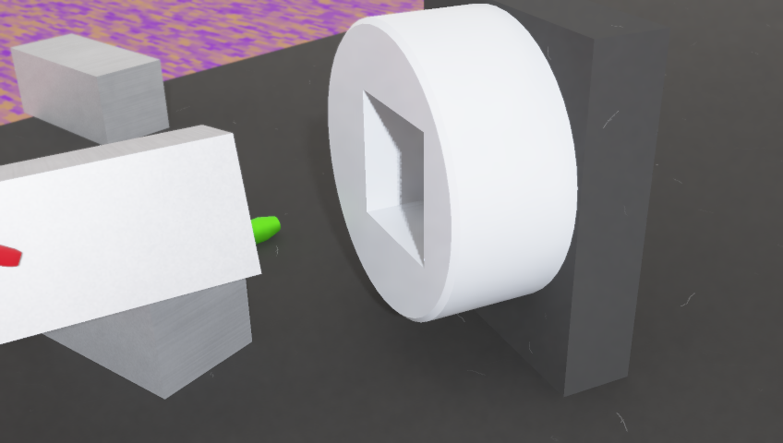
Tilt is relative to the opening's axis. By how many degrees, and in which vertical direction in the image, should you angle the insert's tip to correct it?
2° down
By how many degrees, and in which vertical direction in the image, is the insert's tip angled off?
2° up
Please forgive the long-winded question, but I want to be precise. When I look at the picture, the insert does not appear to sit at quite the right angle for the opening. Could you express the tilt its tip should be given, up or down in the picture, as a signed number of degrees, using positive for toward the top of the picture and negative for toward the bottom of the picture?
-2°
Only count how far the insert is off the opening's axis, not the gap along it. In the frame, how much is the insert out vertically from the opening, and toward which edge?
3.6 mm, toward the top edge
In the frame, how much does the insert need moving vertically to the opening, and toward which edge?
3.6 mm, toward the bottom edge
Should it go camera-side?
Yes.
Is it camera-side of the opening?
No.
